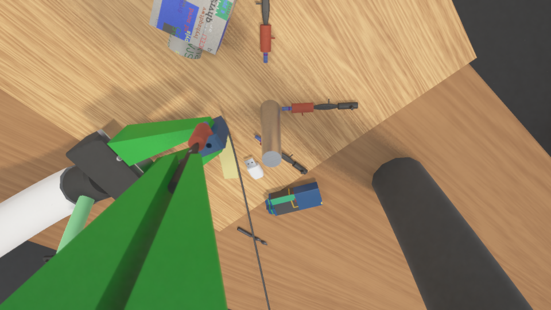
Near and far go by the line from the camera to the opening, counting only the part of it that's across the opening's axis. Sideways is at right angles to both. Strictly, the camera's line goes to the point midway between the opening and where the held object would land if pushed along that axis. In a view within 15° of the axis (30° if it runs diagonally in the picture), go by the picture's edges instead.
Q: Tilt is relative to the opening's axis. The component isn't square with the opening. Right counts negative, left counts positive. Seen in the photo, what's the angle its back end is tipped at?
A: 2°
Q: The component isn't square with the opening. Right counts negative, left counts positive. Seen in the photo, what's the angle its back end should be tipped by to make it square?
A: -2°
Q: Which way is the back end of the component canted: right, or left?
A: It's canted left.
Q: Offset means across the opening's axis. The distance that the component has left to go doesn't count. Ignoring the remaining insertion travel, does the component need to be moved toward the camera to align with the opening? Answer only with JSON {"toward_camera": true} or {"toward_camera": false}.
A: {"toward_camera": false}
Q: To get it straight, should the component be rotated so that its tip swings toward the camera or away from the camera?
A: Toward the camera
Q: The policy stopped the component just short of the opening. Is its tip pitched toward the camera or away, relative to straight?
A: Its tip is pitched away from the camera.
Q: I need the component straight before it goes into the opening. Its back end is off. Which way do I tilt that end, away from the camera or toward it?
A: Away from the camera.
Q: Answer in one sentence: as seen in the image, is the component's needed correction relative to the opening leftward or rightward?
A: Its needed correction is rightward.
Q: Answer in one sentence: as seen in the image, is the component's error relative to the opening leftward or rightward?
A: Its error is leftward.
